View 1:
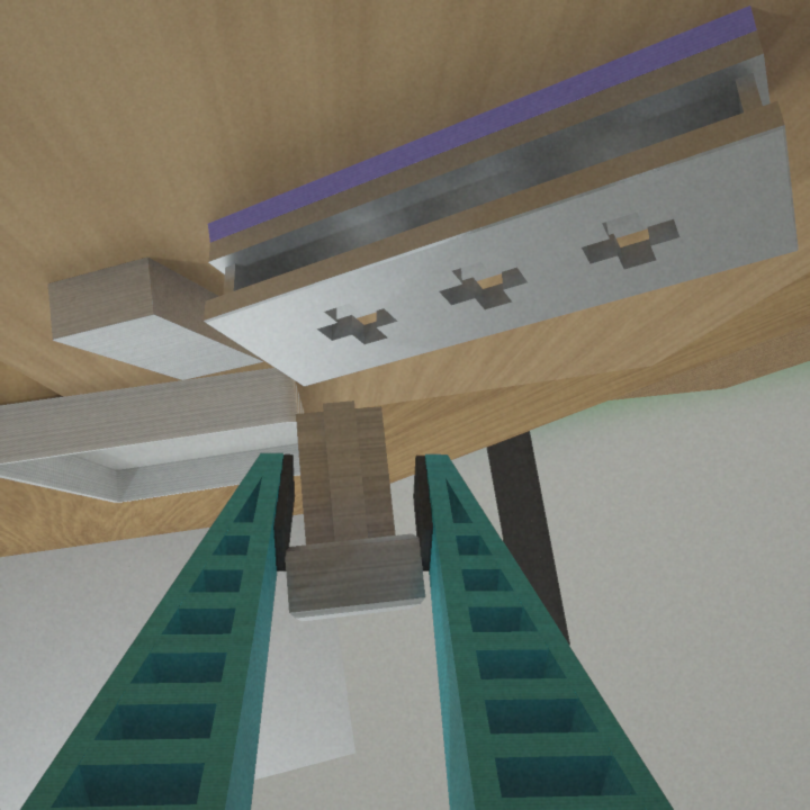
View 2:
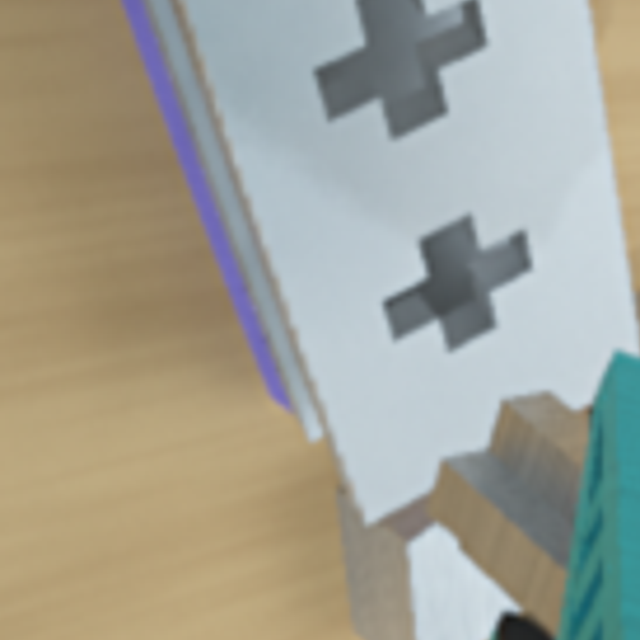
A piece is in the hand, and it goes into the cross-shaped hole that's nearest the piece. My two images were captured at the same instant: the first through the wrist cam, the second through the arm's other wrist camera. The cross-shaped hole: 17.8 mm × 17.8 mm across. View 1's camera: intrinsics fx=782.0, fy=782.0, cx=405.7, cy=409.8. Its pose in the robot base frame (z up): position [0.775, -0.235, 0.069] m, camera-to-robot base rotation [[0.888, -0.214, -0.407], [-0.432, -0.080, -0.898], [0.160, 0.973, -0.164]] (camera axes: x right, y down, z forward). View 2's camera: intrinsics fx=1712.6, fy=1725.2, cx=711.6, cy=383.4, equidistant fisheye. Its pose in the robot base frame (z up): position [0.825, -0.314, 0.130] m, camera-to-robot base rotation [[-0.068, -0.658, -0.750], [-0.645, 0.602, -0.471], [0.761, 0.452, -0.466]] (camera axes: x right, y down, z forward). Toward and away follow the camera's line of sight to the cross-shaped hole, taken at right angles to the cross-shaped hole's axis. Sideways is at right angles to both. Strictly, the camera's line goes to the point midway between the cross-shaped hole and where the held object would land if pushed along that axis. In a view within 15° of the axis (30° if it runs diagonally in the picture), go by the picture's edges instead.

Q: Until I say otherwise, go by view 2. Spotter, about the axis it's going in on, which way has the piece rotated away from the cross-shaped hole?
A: Clockwise
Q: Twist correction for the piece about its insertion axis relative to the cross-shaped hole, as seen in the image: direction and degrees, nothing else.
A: counterclockwise 31°
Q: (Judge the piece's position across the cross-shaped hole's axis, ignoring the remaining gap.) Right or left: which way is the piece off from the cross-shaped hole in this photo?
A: It's off to the left.
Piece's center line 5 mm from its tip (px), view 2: [534, 499]
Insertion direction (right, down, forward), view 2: [-0.55, -0.60, 0.58]
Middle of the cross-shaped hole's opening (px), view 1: [356, 325]
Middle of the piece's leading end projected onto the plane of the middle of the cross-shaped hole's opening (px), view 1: [339, 307]
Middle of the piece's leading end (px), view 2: [502, 470]
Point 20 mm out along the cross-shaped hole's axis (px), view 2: [550, 398]
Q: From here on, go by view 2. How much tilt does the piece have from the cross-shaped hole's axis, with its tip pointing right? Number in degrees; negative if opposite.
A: -9
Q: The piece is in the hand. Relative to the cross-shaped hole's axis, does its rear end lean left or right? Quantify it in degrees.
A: 9° right
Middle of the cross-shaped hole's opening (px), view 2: [459, 285]
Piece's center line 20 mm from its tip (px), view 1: [347, 510]
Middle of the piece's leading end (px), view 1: [338, 414]
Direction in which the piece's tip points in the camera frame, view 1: [-0.11, -0.96, 0.27]
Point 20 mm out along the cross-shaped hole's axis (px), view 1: [357, 404]
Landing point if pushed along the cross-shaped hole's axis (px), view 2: [388, 317]
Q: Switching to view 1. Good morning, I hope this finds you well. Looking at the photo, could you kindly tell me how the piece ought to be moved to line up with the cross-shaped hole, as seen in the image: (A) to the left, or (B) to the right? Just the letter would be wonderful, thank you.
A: B
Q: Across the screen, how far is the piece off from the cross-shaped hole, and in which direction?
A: 4.0 mm to the left
